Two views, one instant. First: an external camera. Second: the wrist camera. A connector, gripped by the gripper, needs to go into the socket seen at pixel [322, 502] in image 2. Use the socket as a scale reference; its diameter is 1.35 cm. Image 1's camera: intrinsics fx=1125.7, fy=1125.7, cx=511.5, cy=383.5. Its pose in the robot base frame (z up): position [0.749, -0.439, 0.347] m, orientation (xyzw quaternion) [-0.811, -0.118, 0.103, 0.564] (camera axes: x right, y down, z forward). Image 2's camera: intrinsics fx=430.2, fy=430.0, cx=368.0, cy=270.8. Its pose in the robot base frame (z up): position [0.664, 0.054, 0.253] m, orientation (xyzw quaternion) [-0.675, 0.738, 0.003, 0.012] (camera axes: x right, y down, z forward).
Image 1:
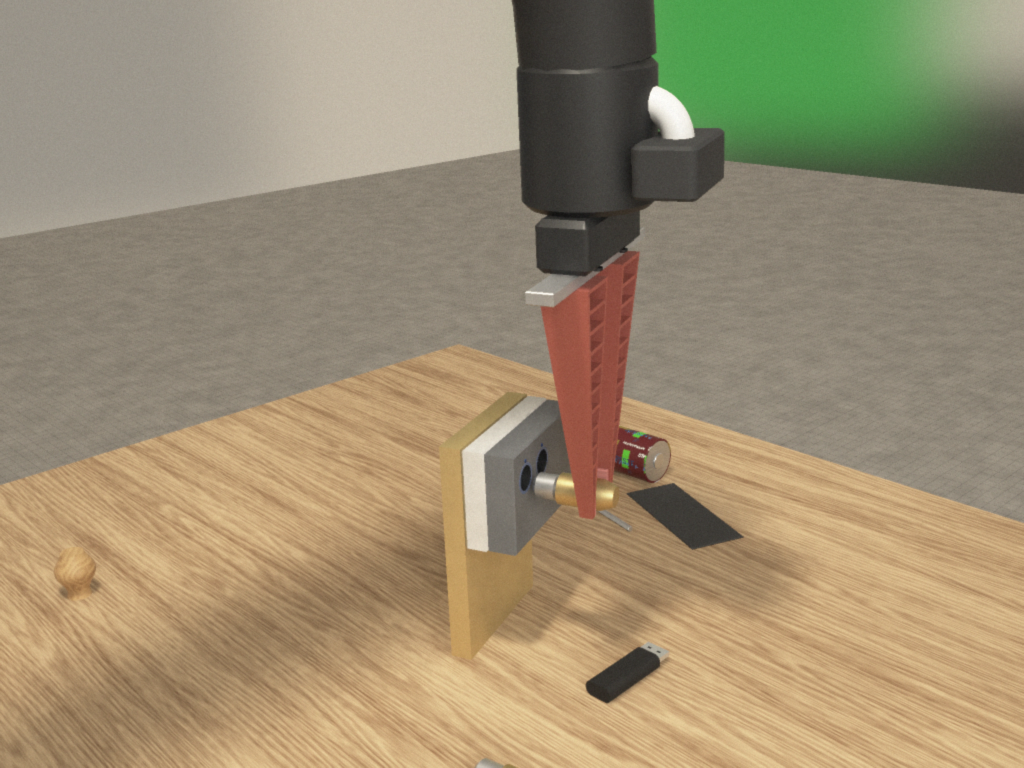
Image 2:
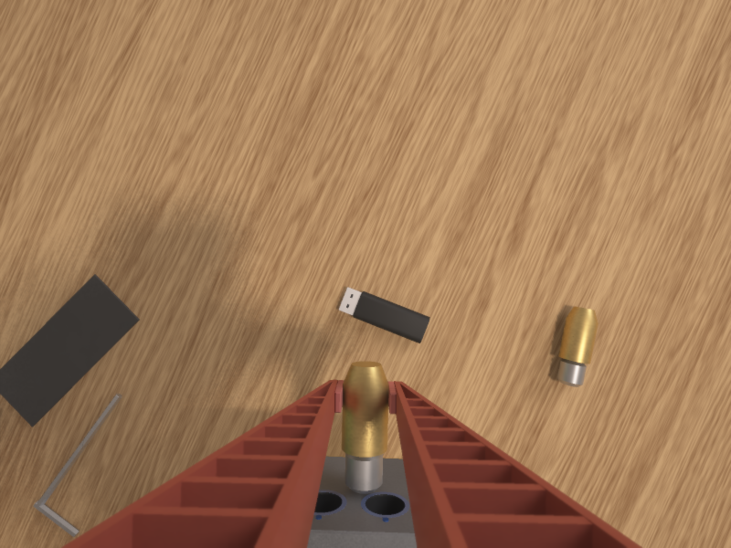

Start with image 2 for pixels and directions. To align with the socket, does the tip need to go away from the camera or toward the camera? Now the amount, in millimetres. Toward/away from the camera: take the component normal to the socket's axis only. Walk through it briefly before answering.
Image 2: tip at x=363, y=487, socket at x=322, y=502
Image 1: tip at x=536, y=484, socket at x=541, y=461
Let g be the gap along the axis, d the offset away from image 2's camera, and s the offset to the right in image 2
s ≈ 14.1 mm
In image 2 it looks 4.3 mm out along the axis: 0.89 g + 0.46 d - 0.02 s = 4.3
In image 1 it looks 11.9 mm across the axis (down is positive): 0.87 d + 0.5 s = 11.9
Solving: g = 2.3 mm, d = 5.6 mm
=> 5.6 mm toward

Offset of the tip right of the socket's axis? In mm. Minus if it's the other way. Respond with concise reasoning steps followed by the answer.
Tip at x=363, y=487, socket at x=322, y=502
Gap along the axis ≈ 2.3 mm
Pushed straight in, it lands at x=363, y=493
Its miss has a component of 40.7 px right
Scale that way ≈ 2.88 px/mm
Offset = 40.7 / 2.88 = 14.1 mm
=> 14.1
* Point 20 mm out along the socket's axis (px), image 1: x=577, y=467
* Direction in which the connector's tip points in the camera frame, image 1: [-0.91, -0.11, 0.40]
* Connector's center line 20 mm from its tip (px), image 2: x=364, y=430
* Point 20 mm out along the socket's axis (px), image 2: x=323, y=443
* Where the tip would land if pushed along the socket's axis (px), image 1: x=531, y=483
